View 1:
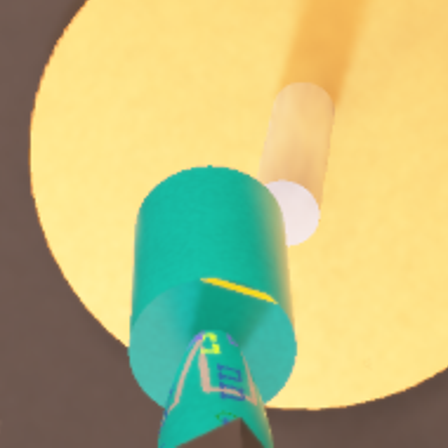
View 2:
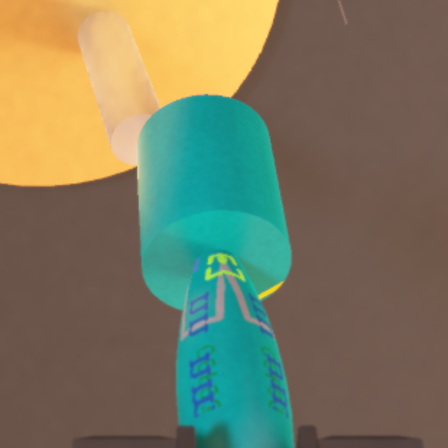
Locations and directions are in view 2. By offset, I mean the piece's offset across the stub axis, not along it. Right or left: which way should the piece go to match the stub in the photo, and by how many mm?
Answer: Left, 7 mm

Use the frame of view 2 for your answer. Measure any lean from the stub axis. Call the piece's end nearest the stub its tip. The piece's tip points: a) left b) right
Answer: b

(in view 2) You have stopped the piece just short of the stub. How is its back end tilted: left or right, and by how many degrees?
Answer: Left, 10.4°

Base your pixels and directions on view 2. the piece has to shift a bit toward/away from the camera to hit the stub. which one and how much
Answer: away, 3 mm
